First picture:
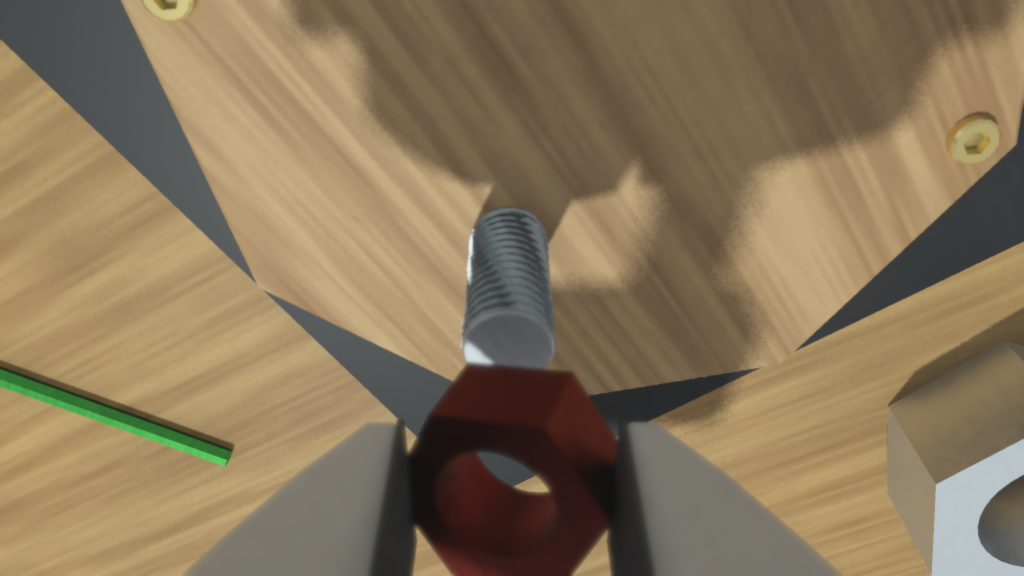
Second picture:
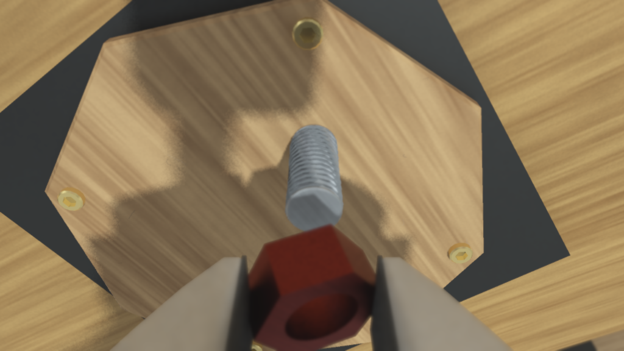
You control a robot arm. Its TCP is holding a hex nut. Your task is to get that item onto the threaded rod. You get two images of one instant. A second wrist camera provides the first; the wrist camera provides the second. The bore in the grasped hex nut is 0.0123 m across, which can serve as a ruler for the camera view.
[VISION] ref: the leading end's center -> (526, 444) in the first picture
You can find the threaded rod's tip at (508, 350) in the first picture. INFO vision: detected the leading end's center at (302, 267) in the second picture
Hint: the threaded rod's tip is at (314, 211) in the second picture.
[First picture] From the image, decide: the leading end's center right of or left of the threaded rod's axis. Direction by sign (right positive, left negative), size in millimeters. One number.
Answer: 2.0

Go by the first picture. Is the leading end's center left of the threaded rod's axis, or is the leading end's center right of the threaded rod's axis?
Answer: right

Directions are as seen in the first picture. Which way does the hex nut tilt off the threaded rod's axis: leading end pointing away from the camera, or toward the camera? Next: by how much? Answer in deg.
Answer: away, 9 deg

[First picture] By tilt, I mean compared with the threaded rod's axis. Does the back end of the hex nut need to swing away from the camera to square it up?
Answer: Yes

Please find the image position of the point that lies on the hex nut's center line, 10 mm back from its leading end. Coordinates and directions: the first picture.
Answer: (495, 505)

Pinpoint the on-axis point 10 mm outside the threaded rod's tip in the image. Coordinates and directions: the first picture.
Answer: (507, 404)

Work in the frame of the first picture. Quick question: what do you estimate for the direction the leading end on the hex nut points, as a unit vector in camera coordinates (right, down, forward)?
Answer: [0.31, -0.40, 0.86]

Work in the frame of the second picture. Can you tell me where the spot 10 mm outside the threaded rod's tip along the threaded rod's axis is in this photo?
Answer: (314, 244)

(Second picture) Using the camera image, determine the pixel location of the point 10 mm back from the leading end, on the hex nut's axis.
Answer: (321, 317)

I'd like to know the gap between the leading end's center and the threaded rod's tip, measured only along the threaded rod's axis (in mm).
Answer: 16.1 mm

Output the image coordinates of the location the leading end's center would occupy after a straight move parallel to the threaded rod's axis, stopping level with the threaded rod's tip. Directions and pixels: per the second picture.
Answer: (304, 211)

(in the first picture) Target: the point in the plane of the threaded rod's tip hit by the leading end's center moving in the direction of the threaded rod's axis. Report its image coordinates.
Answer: (524, 351)
